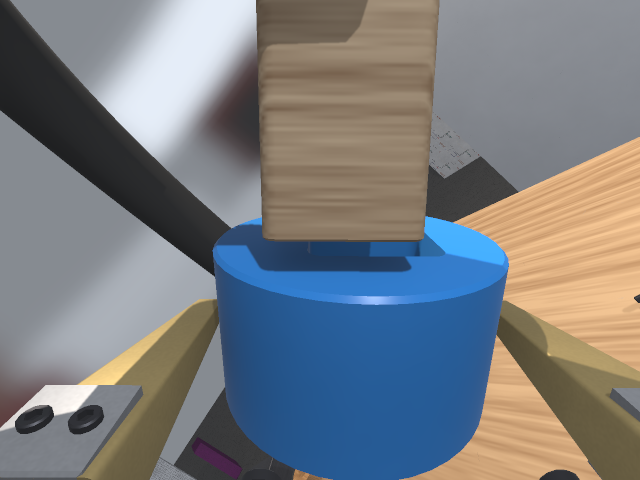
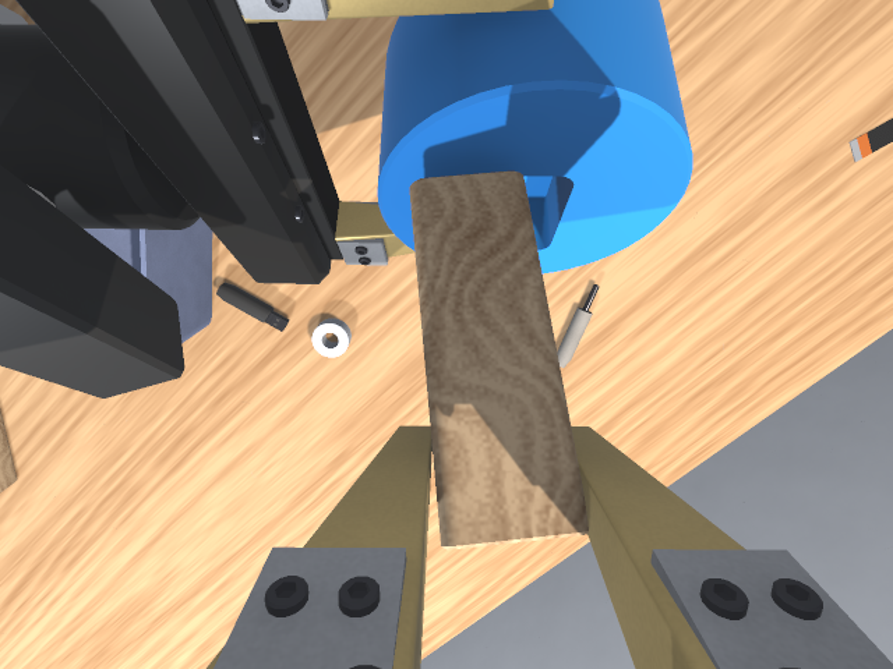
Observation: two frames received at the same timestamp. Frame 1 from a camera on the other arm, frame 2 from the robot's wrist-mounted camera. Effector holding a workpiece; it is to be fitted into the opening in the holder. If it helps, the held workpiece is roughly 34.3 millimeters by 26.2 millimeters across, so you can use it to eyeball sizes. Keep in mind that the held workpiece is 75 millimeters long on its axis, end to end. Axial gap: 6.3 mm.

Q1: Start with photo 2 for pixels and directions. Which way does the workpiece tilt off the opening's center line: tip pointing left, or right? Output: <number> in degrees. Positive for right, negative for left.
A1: -6
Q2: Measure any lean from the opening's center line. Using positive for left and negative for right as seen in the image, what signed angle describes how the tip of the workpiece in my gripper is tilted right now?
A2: 6°
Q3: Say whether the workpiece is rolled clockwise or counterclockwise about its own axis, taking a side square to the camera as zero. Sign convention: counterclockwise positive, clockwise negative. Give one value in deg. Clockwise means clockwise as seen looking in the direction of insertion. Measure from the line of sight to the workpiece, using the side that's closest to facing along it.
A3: -6
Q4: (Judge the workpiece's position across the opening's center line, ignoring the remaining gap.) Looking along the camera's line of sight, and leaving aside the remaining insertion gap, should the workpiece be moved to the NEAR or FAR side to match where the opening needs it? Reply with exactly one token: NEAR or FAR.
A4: FAR
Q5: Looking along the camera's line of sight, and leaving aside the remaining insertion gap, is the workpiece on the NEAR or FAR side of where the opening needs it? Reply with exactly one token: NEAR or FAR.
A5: NEAR
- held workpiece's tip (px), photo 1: [340, 231]
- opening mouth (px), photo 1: [370, 240]
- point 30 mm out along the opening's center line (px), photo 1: [376, 129]
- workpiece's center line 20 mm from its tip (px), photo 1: [341, 145]
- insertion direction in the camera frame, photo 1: [-0.01, 0.96, 0.29]
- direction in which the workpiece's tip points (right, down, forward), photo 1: [-0.01, 0.98, 0.19]
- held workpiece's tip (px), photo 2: [464, 217]
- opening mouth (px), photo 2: [512, 218]
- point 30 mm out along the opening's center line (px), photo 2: [517, 317]
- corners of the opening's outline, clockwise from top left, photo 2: [465, 176], [577, 176], [548, 250], [461, 250]
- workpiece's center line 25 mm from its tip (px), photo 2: [476, 307]
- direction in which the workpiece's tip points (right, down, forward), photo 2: [-0.10, -0.94, 0.34]
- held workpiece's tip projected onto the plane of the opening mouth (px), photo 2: [464, 196]
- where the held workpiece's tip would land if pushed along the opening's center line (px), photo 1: [339, 256]
